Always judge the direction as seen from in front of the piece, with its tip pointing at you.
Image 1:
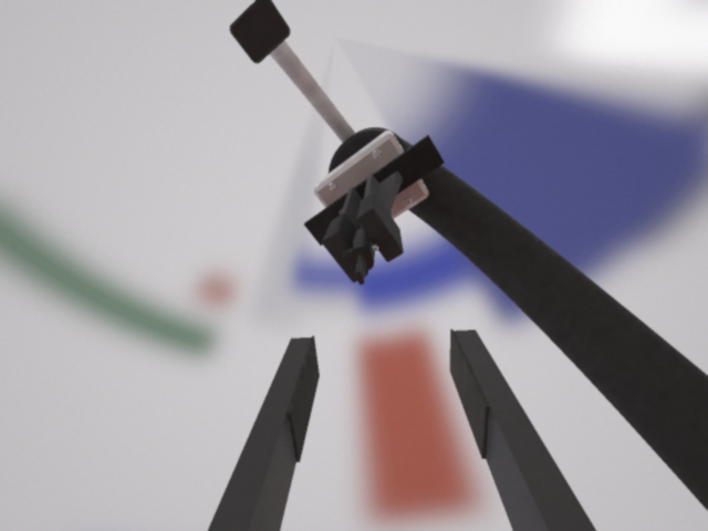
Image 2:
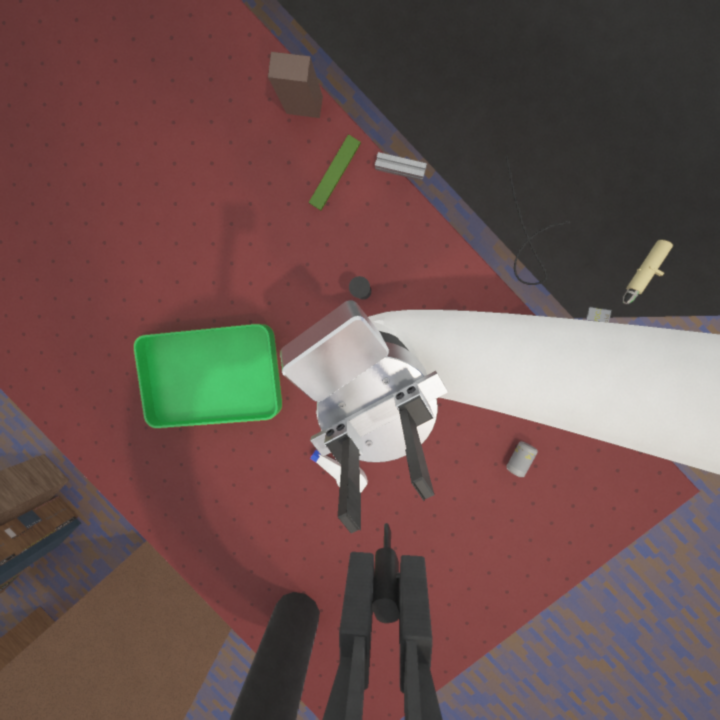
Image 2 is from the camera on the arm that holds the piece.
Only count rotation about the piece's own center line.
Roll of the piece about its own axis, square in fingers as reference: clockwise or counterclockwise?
clockwise
